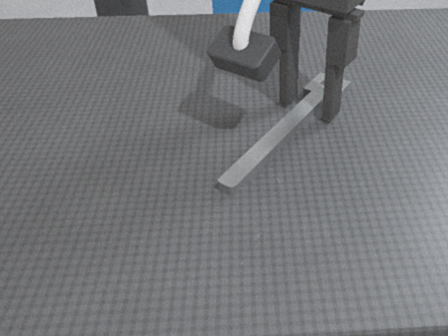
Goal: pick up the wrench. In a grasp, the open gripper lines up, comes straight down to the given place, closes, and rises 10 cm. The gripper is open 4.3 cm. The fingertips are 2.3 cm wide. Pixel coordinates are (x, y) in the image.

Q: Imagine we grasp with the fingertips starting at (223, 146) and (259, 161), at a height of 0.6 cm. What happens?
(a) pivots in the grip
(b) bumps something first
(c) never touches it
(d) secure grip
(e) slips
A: b
